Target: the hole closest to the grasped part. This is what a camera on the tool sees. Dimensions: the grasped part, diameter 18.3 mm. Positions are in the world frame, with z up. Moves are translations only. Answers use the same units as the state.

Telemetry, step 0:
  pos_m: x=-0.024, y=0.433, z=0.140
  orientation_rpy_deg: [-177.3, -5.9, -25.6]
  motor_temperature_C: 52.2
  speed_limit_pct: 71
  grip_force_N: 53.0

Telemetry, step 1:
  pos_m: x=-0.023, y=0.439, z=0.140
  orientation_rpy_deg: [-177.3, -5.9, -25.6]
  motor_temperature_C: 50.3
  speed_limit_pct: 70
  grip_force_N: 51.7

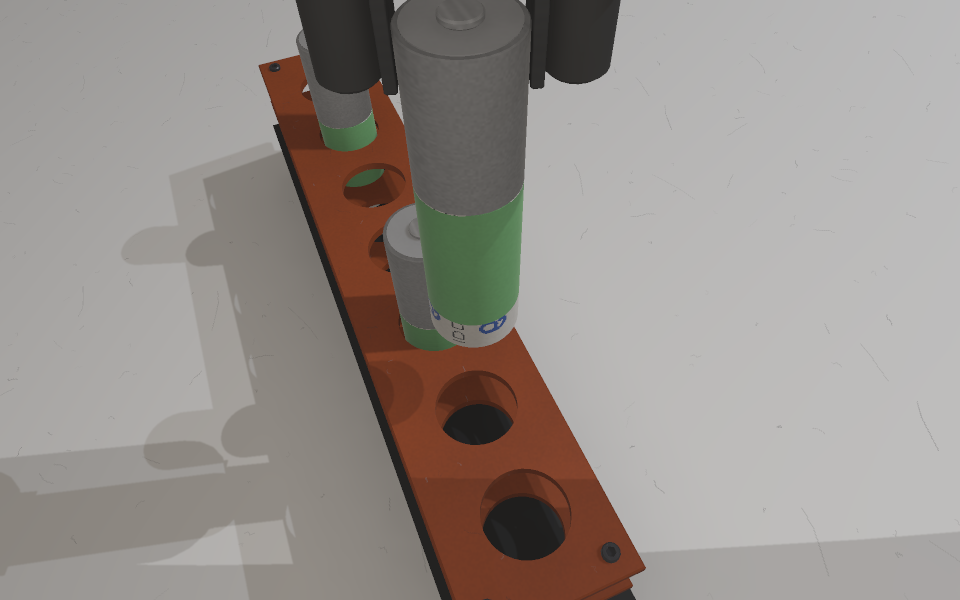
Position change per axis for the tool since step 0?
x=0.001, y=0.006, z=0.000

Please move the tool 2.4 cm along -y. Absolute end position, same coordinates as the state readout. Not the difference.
x=-0.023, y=0.415, z=0.140
